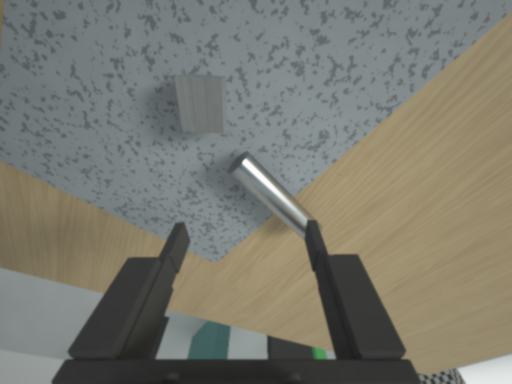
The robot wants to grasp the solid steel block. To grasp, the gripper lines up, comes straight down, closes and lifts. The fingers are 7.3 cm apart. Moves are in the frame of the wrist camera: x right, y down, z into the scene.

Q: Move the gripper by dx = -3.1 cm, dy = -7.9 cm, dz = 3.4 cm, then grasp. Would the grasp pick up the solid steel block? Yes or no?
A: Yes

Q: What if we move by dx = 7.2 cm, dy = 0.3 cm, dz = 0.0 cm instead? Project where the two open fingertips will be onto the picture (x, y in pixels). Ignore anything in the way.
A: (303, 237) and (422, 235)

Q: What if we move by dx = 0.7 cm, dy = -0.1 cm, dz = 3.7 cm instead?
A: (212, 221) and (302, 219)
